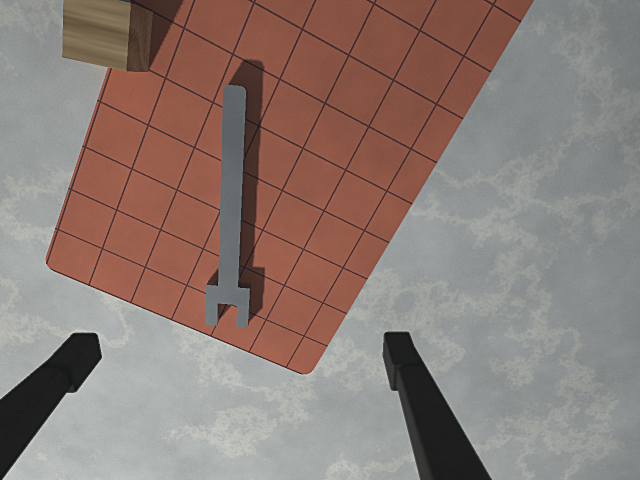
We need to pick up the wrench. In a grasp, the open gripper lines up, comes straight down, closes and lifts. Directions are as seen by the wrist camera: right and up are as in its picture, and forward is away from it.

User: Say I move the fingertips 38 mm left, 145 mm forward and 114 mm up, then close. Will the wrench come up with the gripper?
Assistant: Yes.
